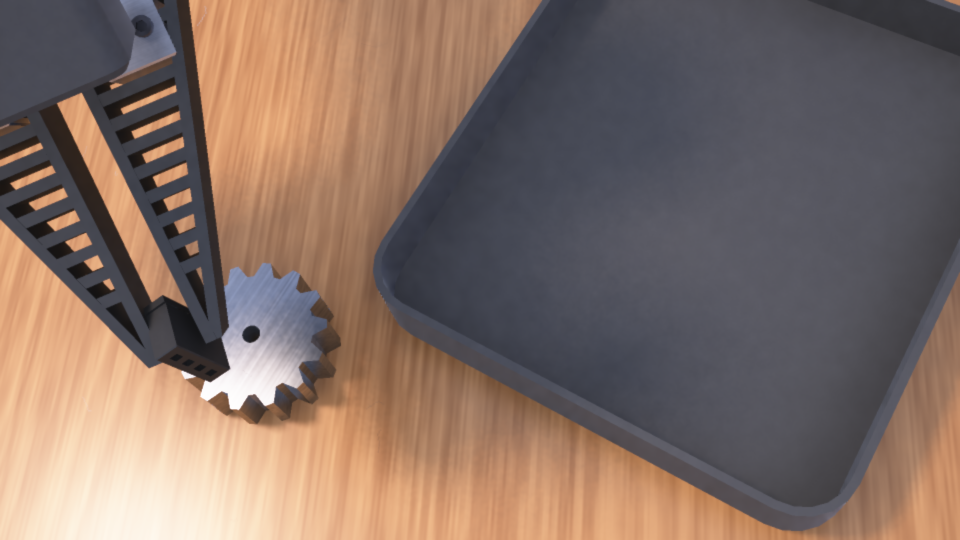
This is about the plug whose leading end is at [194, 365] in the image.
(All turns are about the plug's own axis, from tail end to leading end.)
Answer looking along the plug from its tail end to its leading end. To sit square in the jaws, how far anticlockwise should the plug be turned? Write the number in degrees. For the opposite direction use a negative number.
18

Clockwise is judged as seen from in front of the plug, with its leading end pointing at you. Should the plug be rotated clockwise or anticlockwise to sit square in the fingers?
clockwise

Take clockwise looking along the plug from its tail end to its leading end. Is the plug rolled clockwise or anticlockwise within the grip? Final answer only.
clockwise

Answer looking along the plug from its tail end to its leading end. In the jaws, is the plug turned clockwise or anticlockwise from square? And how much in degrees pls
18° clockwise
